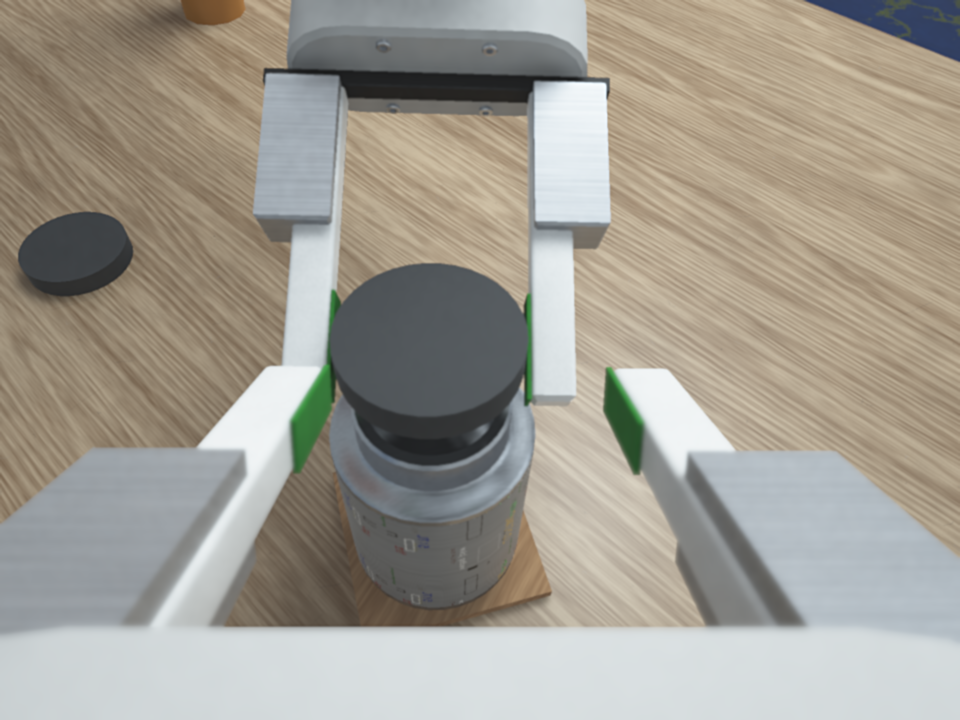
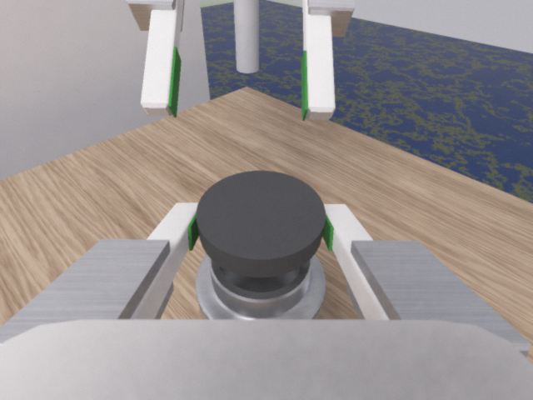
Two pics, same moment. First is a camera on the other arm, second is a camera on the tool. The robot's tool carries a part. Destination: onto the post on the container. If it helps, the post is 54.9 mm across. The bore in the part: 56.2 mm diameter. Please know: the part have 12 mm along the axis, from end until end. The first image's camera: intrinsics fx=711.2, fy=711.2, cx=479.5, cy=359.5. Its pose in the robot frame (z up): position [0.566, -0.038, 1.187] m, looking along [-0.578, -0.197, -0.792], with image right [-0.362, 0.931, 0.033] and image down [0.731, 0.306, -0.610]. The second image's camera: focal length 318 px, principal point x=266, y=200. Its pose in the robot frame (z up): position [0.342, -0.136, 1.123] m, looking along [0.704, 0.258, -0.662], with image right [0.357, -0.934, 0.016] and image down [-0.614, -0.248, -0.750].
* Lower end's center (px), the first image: x=430, y=358
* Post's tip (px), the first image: x=432, y=397
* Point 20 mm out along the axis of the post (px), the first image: x=430, y=361
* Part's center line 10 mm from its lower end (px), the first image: x=429, y=337
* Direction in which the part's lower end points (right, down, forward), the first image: [-0.03, 0.61, 0.79]
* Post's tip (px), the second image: x=260, y=255
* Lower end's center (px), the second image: x=261, y=226
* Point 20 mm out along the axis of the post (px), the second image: x=261, y=229
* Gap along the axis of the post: 22 mm
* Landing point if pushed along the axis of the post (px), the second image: x=260, y=255
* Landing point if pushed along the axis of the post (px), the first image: x=432, y=397
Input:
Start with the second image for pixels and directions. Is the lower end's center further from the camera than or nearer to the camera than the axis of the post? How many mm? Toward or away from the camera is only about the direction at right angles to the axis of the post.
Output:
0 mm
